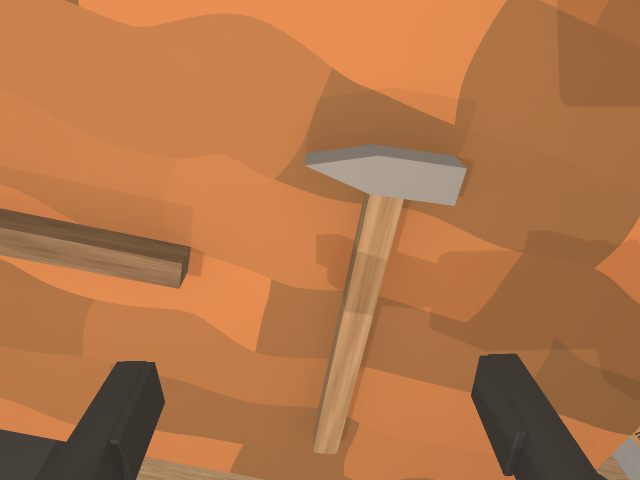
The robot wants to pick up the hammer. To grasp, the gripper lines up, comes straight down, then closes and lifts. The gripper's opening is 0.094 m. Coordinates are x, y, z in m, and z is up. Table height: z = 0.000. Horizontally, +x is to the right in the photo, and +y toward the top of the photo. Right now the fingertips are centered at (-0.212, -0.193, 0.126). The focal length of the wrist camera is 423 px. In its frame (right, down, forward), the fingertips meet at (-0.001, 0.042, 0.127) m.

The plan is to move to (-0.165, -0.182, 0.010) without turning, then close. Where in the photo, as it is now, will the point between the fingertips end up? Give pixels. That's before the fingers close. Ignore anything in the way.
(404, 197)

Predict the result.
It's held firmly, and lifts cleanly.
